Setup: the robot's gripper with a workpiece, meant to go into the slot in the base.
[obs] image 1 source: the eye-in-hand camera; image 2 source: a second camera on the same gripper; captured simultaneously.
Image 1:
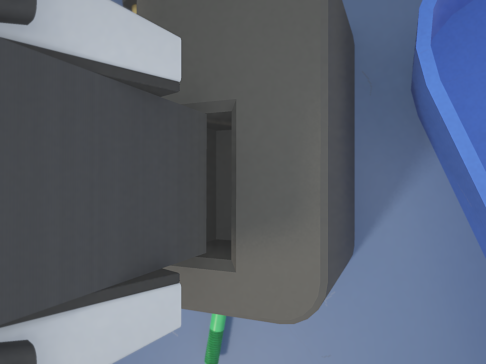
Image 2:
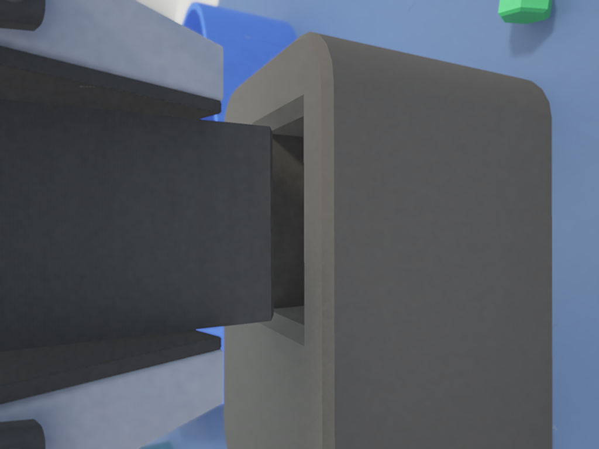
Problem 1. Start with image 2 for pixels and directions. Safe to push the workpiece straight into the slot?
Yes. It's lined up and straight, so slide it straight in.

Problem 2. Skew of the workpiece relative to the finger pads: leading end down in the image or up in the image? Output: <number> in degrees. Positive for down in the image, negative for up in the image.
0

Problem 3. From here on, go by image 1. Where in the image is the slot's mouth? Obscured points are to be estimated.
(193, 185)

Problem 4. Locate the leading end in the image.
(181, 183)

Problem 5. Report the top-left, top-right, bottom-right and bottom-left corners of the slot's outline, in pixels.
(161, 115), (227, 109), (227, 261), (161, 255)

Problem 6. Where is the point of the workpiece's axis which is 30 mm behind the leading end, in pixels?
(57, 182)

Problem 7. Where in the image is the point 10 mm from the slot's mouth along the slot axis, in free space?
(165, 185)

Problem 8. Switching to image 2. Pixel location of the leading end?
(258, 223)

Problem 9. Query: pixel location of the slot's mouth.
(274, 220)

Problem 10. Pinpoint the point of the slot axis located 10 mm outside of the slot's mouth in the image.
(214, 220)

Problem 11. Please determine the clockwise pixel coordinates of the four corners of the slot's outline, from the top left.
(255, 132), (297, 111), (298, 329), (256, 310)

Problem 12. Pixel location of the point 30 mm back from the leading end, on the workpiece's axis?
(35, 225)

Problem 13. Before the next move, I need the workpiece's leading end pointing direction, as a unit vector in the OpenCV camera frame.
[0.89, -0.01, 0.46]

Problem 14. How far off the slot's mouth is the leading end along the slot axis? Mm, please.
3.2 mm

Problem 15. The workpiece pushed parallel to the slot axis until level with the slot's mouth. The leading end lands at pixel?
(277, 223)

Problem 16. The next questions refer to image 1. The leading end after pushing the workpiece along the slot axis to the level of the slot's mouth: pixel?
(189, 183)
